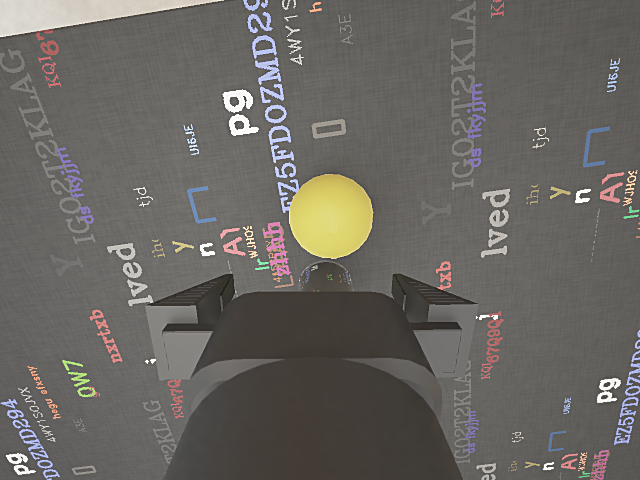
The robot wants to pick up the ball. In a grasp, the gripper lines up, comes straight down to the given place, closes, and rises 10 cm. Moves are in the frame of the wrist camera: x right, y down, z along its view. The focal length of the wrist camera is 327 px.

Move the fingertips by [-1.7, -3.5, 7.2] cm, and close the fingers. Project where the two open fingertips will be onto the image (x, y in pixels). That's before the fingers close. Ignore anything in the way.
[237, 225] and [349, 225]

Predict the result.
A finger hits the ball on the way in.
